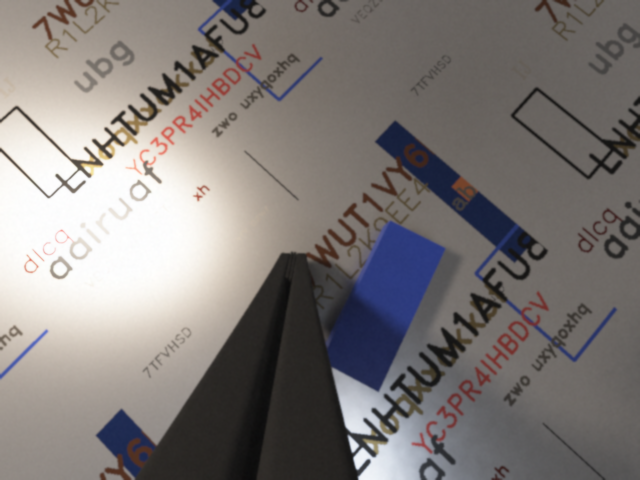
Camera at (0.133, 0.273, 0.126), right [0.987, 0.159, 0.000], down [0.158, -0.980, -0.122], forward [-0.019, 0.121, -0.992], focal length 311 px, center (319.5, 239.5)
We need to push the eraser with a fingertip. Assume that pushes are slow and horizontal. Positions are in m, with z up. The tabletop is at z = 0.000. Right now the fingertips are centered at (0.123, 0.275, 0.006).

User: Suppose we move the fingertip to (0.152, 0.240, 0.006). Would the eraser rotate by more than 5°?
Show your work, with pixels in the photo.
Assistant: The push goes from (294, 269) to (356, 377).
In the photo, it goes mostly down.
The center of mass is at (381, 302).
The push's line passes left of the center of mass.
Pushing down, left of the center of mass, turns it counterclockwise.
Answer: Yes.

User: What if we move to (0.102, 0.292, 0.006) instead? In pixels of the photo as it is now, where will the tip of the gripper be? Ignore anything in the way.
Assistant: (248, 216)
